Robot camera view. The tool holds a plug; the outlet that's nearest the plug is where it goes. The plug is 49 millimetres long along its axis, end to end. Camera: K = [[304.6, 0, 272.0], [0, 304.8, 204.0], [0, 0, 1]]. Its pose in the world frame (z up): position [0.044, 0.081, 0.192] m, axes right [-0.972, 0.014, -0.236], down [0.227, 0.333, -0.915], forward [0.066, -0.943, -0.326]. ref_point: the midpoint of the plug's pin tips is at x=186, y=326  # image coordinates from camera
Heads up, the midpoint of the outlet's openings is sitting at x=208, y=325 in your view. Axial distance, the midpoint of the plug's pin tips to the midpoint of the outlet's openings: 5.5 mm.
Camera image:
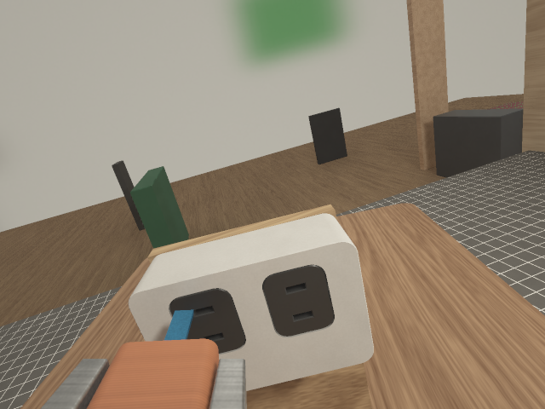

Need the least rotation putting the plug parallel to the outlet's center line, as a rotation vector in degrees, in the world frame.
[0, 0, 0]
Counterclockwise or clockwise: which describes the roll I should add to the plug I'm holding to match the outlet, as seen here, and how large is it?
Counterclockwise, 14°.
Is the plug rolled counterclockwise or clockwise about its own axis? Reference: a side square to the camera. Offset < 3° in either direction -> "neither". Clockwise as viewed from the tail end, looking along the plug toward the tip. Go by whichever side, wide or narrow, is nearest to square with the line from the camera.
Counterclockwise
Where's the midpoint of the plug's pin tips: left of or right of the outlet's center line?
Left
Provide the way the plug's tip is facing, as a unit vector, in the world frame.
[0.05, -1.00, 0.00]
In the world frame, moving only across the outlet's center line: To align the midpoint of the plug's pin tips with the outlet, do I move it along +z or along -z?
-z
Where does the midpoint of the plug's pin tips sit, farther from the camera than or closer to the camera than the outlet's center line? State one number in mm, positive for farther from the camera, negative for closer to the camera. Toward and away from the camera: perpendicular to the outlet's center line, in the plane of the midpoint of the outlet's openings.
-2.5
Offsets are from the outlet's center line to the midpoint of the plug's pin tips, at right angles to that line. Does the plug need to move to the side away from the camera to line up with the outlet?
Yes
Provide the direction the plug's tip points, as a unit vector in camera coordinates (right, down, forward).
[-0.06, -0.32, 0.95]
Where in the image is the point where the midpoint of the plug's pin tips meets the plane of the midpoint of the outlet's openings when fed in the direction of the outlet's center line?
x=189, y=316
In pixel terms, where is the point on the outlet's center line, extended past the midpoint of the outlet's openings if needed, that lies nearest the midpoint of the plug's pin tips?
x=206, y=335
